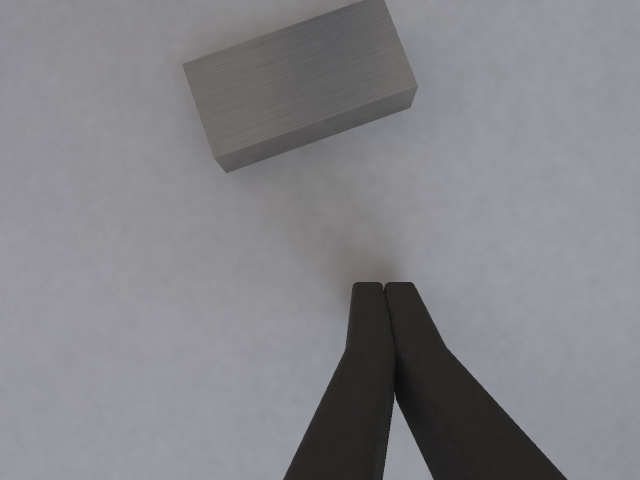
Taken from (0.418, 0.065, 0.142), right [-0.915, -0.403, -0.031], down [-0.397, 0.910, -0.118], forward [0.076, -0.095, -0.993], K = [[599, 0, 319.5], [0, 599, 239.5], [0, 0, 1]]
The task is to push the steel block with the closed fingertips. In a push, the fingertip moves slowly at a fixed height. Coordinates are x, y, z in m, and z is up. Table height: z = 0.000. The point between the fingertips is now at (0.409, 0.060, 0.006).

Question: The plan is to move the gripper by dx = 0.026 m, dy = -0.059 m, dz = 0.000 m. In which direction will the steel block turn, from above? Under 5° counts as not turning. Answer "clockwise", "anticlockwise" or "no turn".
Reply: anticlockwise

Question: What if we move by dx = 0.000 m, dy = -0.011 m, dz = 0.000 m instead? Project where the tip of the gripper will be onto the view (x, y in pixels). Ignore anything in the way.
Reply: (402, 263)

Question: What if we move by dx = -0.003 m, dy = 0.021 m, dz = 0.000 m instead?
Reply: (356, 400)

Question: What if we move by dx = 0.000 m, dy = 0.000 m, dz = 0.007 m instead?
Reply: (385, 307)
